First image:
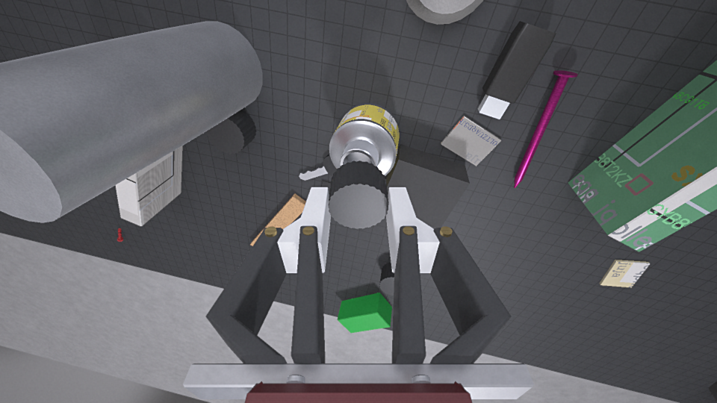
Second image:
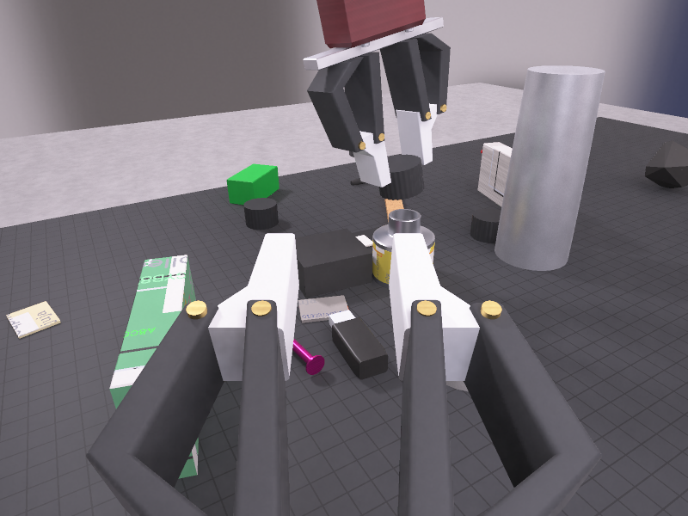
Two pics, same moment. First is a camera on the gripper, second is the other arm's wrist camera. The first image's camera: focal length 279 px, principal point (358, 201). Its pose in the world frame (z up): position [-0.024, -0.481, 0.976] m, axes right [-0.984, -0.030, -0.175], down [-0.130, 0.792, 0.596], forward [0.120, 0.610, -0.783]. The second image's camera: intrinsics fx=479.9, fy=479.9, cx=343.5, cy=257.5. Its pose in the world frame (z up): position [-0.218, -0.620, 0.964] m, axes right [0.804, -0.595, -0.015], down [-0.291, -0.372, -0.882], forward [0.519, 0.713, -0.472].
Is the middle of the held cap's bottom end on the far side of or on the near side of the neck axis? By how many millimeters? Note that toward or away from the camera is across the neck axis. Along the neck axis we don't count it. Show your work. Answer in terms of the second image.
The second image: leading end at (402, 190), neck at (404, 214)
The first image: leading end at (358, 183), neck at (357, 166)
Let g be the gap along the axis, d the offset away from the second image's camera, and s the offset to the right in the second image
s ≈ -2.7 mm
In the second image it looks 16.5 mm out along the axis: 0.92 g + 0.39 d = 16.5
In the first image it looks 9.0 mm out along the axis: 0.52 g + 0.75 d - 0.41 s = 9.0
Solving: g = 19.1 mm, d = -2.7 mm
Final answer: 2.7 mm to the near side

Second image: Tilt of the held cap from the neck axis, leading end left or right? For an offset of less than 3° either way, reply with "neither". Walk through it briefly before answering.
Leading end at (402, 190)
10 mm back along its center line: (400, 176)
If it were straight, that would be at (402, 176)
The difference has a component of 2.6 px left
At about 1.51 px/mm, that's 2.6 / 1.51 = 1.7 mm
Its back end leans asin(1.7 / 10) = 10° that way, so its leading end points right
Final answer: right
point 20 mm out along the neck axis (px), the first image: (351, 184)
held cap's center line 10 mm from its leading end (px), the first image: (358, 195)
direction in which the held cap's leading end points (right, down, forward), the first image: [0.00, -0.66, 0.75]
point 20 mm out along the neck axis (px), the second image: (406, 187)
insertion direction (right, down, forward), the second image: [0.01, 0.88, 0.47]
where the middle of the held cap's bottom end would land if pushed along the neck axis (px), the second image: (400, 216)
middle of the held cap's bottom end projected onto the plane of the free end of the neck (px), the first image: (364, 166)
